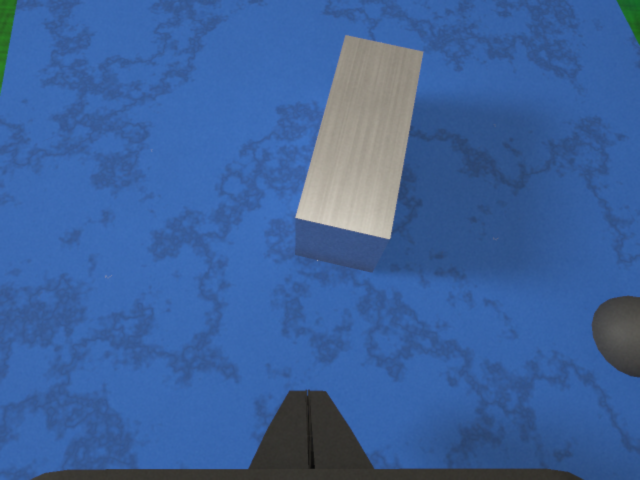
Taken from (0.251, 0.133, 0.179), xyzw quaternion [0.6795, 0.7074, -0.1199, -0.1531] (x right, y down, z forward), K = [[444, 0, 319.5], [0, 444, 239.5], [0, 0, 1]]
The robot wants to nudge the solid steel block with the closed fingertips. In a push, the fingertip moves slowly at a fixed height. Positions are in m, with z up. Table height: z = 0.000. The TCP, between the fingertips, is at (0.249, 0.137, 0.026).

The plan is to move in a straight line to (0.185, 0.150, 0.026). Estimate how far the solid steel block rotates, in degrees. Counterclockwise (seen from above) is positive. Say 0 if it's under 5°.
0

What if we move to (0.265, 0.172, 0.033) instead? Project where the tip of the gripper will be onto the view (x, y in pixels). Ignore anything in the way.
(422, 479)

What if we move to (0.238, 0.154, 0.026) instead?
(358, 381)

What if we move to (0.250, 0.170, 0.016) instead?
(401, 423)
